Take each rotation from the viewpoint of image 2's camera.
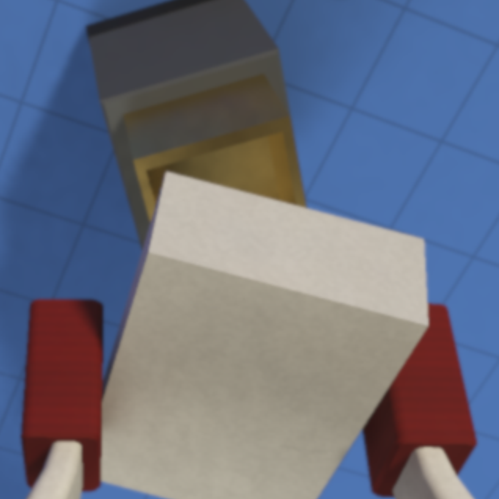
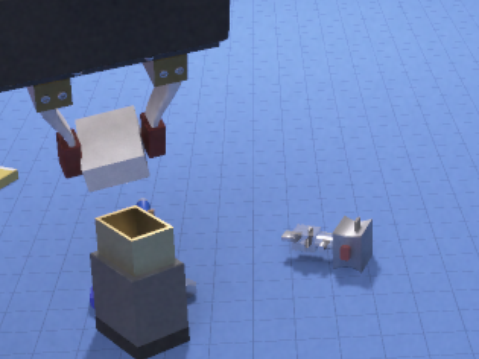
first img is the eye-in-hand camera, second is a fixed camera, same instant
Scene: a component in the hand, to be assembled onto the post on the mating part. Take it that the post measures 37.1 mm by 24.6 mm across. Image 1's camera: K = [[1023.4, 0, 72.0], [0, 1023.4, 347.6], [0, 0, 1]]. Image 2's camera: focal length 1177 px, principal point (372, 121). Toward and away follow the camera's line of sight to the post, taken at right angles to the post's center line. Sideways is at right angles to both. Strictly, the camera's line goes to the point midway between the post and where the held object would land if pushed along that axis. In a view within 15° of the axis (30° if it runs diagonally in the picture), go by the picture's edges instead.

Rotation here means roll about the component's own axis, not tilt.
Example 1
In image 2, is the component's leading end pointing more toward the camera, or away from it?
Away
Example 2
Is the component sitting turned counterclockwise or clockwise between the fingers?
Clockwise
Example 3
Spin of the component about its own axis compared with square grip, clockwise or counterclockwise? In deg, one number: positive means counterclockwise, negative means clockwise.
-11
